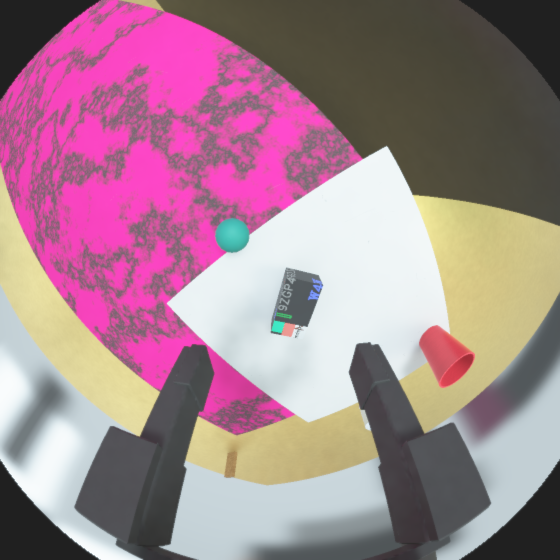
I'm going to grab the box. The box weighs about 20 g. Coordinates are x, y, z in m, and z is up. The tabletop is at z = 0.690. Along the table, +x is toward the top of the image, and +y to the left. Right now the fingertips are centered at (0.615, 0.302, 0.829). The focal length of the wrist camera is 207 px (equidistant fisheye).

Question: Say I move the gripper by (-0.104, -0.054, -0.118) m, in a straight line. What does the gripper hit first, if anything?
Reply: Nothing
